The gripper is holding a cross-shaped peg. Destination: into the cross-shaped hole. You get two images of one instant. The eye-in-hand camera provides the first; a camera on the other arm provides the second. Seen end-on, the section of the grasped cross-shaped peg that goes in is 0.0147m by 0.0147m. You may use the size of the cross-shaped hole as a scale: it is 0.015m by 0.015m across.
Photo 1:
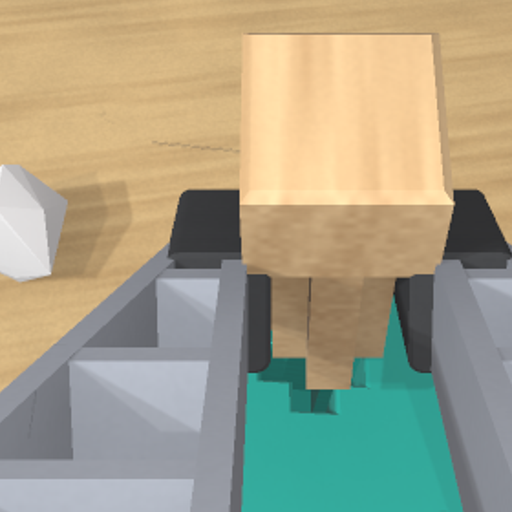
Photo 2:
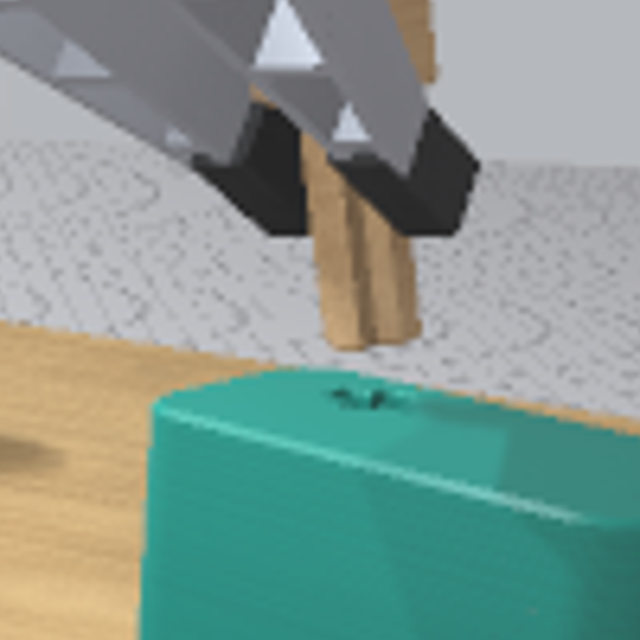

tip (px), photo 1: [326, 340]
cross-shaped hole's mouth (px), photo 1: [313, 362]
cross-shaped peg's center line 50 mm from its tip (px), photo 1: [341, 141]
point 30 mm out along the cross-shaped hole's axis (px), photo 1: [351, 238]
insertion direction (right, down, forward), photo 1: [-0.14, 0.66, 0.74]
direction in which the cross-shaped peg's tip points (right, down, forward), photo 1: [0.00, 0.56, 0.83]
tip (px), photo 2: [373, 341]
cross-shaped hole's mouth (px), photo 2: [375, 399]
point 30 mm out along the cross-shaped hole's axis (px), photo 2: [390, 211]
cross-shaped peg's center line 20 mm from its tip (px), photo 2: [359, 216]
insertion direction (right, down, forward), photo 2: [-0.07, 0.98, 0.19]
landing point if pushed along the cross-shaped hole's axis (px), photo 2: [368, 401]
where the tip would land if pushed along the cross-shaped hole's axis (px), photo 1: [315, 376]

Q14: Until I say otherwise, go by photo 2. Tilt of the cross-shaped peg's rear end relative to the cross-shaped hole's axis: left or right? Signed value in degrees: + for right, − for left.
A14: -11

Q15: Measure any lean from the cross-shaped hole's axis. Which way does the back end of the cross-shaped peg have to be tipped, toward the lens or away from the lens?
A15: Away from the lens

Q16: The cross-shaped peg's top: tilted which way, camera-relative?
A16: Toward the camera.

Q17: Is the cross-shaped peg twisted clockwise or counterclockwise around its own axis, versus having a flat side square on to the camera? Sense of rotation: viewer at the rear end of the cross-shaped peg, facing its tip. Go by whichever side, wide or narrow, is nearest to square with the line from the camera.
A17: clockwise

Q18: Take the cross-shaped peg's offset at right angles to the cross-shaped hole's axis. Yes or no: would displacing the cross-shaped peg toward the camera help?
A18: No

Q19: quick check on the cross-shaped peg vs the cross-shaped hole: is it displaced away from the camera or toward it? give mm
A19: toward the camera, 2 mm

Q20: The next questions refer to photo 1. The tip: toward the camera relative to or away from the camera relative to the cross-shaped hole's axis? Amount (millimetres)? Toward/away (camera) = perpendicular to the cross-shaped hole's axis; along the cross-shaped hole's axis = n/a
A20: toward, 2 mm

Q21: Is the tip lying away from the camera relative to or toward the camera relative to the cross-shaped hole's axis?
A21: toward

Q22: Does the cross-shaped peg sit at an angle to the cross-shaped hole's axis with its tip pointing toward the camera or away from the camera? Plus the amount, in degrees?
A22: away, 10 degrees

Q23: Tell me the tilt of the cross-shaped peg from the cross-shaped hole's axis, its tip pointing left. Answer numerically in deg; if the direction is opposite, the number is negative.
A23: -5

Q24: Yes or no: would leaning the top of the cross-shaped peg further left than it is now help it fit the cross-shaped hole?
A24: no
